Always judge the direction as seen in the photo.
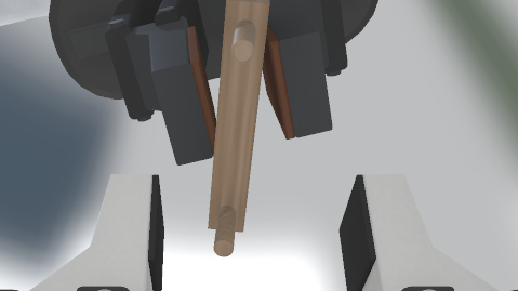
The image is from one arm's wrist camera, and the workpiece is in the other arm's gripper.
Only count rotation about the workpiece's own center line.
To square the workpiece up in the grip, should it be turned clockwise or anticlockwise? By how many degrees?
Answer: anticlockwise, 17.0 degrees
